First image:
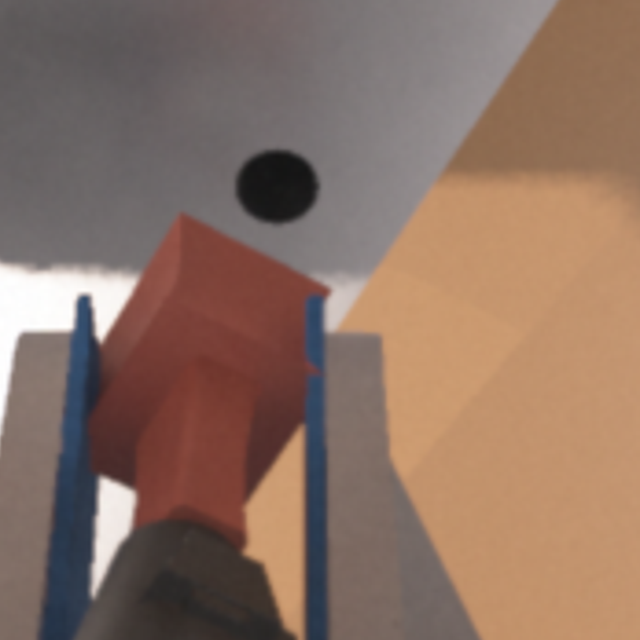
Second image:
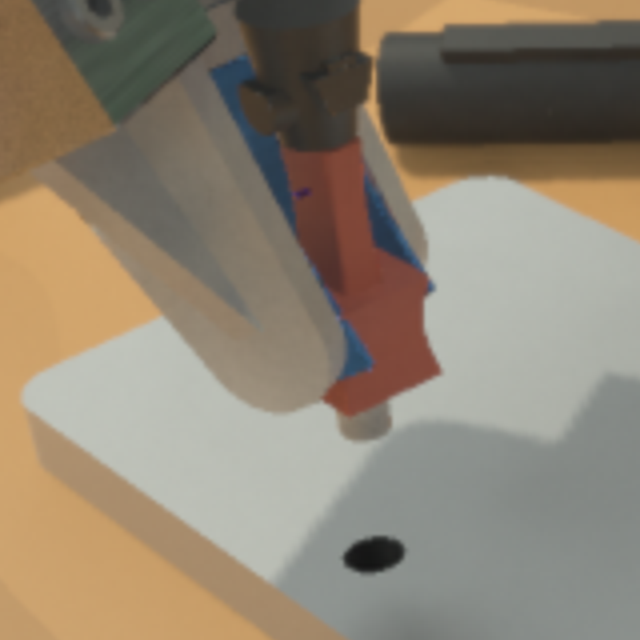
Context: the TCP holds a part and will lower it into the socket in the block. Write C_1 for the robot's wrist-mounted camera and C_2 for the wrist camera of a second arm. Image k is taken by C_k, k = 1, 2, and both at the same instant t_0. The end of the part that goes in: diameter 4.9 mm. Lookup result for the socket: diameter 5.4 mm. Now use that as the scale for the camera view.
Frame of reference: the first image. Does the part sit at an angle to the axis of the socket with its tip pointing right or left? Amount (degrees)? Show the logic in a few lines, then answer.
Tip at (214, 278)
30 mm back along its center line: (176, 580)
If it were straight, that would be at (192, 581)
The difference has a component of 15.9 px left
At about 20.34 px/mm, that's 15.9 / 20.34 = 0.8 mm
Its rear end leans asin(0.8 / 30) = 2° that way, so its tip points right
Answer: right, 2°
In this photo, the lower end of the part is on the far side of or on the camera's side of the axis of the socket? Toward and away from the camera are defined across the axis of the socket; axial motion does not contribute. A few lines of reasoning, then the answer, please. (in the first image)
The first image: tip at (214, 278), socket at (277, 187)
The second image: tip at (365, 428), socket at (374, 554)
Let g be the gap along the axis, d the offset away from the first image's camera, and s the offset to the right in the first image
s ≈ -4.0 mm
In the first image it looks 5.9 mm out along the axis: 0.45 g + 0.89 d + 0.03 s = 5.9
In the second image it looks 11.6 mm out along the axis: 0.82 g + 0.31 d - 0.48 s = 11.6
Solving: g = 11.4 mm, d = 1.0 mm
Answer: far side
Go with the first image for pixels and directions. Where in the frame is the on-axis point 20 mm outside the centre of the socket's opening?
(275, 337)
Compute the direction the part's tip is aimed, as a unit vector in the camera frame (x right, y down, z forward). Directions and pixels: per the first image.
[0.03, -0.39, 0.92]
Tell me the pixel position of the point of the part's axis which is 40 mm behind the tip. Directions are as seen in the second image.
(299, 18)
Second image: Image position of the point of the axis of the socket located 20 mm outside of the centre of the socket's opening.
(341, 373)
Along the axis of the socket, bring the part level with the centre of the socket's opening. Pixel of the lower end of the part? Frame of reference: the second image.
(383, 529)
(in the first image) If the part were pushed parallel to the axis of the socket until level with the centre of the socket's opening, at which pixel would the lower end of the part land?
(219, 197)
